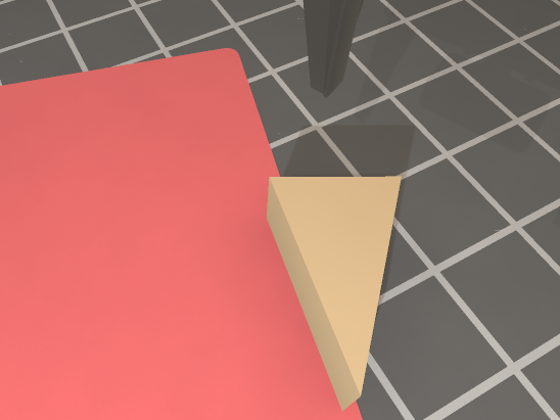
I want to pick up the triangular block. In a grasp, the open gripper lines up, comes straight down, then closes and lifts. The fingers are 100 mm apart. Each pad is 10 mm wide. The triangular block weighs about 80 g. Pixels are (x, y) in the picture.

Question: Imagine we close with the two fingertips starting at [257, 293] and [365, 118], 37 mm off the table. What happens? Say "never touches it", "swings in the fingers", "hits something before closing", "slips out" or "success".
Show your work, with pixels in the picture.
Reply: Way in: clear.
Between the pads: nothing. They close 3 mm short of it.
Answer: never touches it
